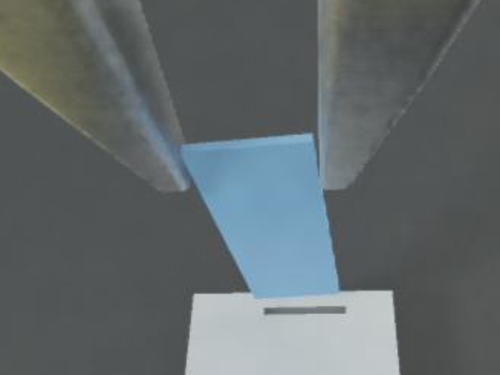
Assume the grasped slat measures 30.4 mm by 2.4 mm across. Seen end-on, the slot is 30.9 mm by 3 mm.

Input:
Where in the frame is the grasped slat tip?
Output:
(297, 293)

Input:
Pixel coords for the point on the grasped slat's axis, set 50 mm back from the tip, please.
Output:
(269, 211)

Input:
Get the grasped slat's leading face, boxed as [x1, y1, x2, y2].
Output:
[255, 288, 339, 299]

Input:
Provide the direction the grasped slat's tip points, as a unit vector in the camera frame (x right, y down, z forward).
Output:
[0.10, 0.51, 0.85]

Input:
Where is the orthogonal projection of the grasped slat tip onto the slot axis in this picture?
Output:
(304, 301)

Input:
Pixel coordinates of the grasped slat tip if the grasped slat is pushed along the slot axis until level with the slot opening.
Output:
(298, 303)

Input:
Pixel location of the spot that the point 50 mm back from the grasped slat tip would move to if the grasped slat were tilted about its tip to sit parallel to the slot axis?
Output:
(288, 221)

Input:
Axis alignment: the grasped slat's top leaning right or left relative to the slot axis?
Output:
left

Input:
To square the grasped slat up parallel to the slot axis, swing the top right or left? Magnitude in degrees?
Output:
right, 6 degrees

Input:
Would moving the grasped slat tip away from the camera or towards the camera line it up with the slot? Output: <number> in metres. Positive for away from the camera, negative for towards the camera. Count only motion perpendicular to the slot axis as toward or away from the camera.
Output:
-0.003

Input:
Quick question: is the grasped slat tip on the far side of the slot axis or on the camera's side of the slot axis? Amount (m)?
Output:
far side, 0.003 m

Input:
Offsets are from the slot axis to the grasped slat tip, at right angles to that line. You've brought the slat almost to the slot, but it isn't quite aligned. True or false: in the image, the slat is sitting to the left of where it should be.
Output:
True

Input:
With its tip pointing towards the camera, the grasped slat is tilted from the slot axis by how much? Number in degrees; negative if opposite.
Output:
5

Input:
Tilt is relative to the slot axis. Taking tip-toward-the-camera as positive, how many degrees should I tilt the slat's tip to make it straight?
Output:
-5 degrees
